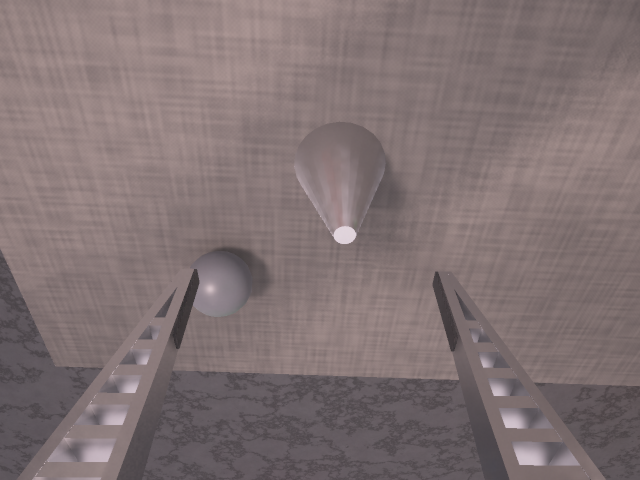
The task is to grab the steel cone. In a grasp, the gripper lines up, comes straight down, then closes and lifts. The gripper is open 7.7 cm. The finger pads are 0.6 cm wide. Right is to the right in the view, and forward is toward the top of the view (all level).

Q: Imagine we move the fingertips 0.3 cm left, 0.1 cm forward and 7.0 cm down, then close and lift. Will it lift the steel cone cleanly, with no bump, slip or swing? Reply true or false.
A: false

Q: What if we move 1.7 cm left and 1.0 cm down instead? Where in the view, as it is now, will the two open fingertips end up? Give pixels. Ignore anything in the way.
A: [156, 256] and [380, 258]

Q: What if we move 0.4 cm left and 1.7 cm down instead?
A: [196, 243] and [412, 246]

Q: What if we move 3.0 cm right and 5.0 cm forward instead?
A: [281, 134] and [574, 138]

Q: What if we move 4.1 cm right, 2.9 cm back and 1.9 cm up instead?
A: [323, 380] and [554, 382]
